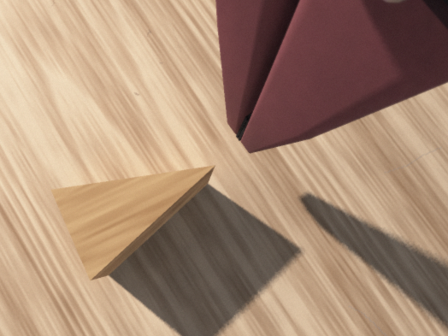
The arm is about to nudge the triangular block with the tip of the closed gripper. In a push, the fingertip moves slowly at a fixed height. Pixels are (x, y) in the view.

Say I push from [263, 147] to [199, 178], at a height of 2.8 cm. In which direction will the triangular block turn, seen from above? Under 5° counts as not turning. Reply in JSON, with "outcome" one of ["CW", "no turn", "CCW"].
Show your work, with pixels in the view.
In the view, it goes mostly left.
The center of mass is at [126, 215].
The push's line passes through the center of mass.
Pushing left, through the center of mass, slides it with almost no turn.
Answer: {"outcome": "no turn"}
